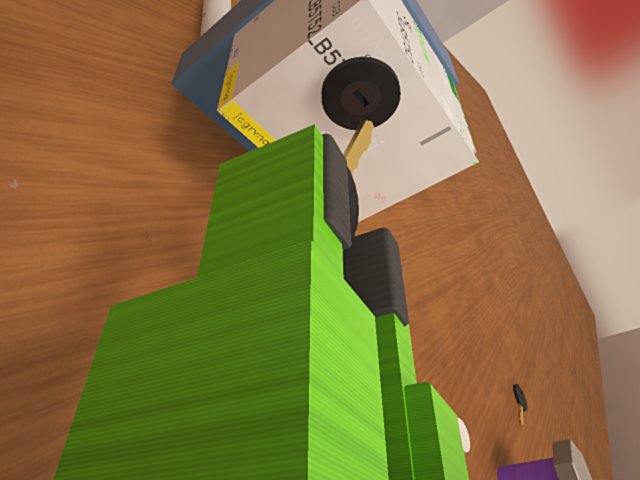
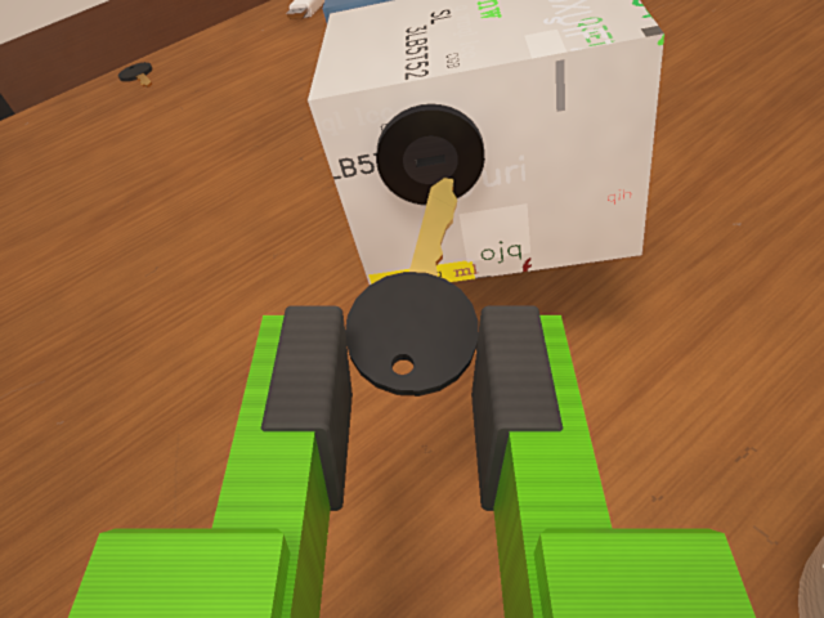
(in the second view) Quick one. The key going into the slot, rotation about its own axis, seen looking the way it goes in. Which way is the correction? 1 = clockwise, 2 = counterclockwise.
2
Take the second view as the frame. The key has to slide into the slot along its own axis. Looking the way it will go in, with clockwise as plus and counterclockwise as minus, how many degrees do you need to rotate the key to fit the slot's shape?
-11°
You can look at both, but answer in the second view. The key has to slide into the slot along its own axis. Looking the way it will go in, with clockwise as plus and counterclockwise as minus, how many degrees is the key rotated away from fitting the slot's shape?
+11°
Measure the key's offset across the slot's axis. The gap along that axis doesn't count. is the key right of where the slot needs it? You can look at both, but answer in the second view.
yes
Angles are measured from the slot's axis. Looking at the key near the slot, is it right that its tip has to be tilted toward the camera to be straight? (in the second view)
No
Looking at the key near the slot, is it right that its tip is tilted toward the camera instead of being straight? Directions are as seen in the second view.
Yes
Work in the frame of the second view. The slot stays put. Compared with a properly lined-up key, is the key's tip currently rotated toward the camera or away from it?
The tip is rotated 15° toward the camera.
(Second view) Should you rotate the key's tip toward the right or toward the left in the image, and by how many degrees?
Toward the left, 14°
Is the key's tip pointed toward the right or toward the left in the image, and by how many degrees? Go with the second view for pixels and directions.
Toward the right, 14°
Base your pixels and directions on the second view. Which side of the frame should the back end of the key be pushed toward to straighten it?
Right
